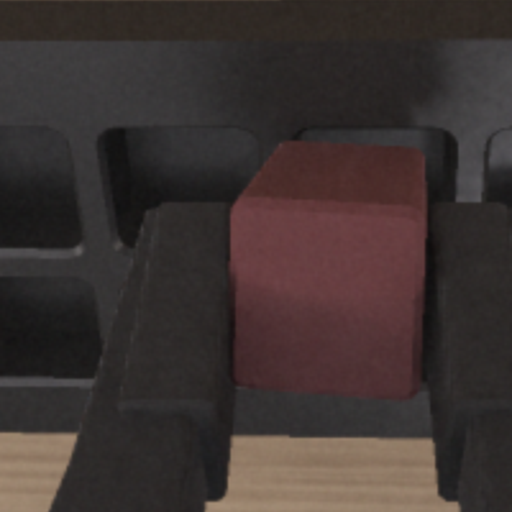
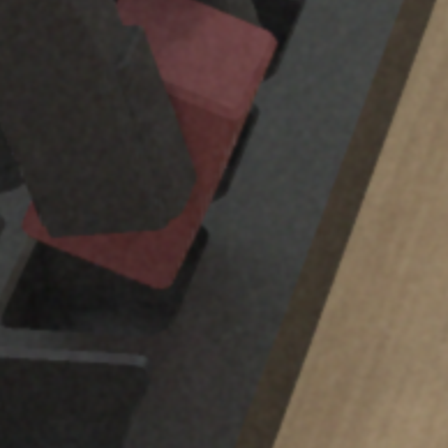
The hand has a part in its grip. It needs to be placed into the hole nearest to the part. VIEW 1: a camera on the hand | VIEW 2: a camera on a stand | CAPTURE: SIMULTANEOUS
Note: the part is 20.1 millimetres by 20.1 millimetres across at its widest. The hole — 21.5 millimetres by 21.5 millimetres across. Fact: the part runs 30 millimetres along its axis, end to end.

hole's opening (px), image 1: (373, 196)
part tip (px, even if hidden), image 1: (348, 216)
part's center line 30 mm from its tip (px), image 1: (324, 300)
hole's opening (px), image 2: (102, 274)
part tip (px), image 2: (113, 222)
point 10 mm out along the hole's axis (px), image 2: (93, 212)
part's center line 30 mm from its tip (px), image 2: (186, 44)
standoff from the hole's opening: 5.7 mm
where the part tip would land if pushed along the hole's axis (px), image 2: (118, 258)
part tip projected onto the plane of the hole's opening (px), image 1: (349, 189)

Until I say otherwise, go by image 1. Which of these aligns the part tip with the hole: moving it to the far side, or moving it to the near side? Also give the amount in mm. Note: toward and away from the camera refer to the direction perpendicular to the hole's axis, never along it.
far side, 1.2 mm

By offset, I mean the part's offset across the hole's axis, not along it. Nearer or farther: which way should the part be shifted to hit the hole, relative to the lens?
Farther

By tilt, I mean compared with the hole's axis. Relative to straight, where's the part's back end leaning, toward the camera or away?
It's leaning toward the camera.

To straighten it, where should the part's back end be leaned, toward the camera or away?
It should be leaned away from the camera.

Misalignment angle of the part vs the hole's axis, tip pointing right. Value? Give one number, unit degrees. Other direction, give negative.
+4

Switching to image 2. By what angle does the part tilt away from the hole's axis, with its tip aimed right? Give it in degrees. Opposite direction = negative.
-23

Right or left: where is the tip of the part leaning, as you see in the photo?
left
